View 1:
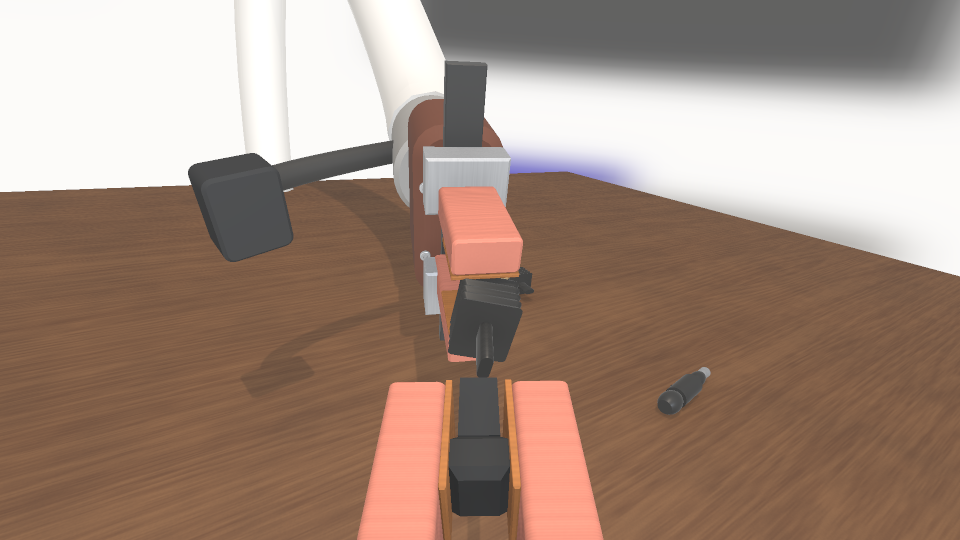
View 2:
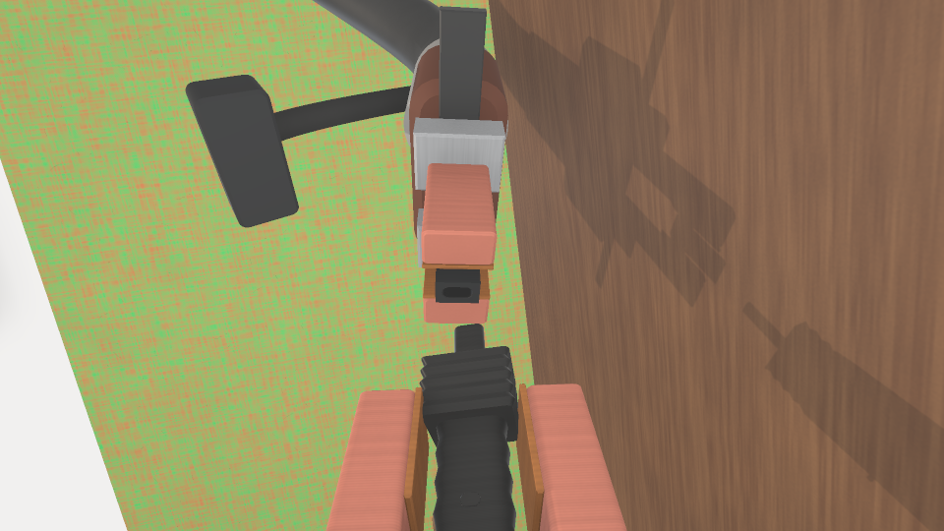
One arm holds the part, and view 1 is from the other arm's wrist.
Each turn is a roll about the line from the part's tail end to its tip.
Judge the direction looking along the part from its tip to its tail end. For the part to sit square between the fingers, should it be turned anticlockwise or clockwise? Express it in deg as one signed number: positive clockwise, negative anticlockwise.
-9
